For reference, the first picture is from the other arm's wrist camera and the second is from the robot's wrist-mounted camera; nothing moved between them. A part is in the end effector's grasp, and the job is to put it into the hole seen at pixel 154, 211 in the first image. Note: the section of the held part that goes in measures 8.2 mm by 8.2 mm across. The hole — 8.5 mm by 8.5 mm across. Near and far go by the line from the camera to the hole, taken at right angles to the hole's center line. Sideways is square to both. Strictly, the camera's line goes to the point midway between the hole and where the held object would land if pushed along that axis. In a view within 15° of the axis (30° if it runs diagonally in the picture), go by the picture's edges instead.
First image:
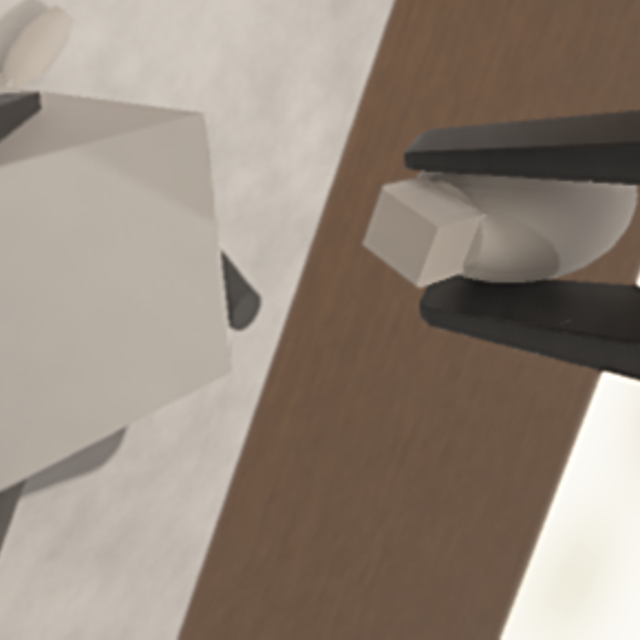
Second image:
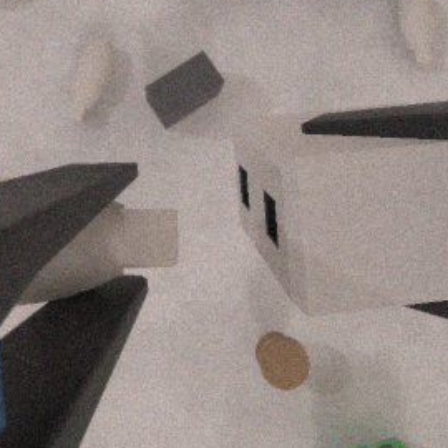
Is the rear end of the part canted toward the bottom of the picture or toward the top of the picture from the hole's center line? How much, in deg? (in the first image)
Down, 5.2 deg
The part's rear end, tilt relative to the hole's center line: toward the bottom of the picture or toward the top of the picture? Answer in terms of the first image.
Down
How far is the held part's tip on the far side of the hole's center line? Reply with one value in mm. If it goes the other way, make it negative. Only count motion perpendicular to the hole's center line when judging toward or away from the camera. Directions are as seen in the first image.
-15
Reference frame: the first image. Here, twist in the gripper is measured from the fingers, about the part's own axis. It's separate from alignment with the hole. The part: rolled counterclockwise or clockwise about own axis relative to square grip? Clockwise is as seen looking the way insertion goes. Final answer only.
Counterclockwise
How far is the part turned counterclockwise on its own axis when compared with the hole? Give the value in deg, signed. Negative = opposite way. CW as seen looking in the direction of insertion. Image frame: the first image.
23.5
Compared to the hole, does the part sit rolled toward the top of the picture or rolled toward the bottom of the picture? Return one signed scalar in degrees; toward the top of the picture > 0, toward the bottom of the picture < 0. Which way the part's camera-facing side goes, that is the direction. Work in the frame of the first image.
-23.5
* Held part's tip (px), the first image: x=398, y=236
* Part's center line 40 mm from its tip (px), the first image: x=572, y=186
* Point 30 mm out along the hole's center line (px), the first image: x=319, y=155
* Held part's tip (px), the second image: x=175, y=238
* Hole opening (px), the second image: x=270, y=218
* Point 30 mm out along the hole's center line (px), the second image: x=115, y=235
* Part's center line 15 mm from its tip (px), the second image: x=81, y=239
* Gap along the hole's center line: 20 mm
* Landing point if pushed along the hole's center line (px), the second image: x=298, y=225
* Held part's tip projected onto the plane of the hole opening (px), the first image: x=278, y=291
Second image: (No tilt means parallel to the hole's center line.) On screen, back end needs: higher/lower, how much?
Lower, 5.7°
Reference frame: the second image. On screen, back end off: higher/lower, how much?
Higher, 5.7°
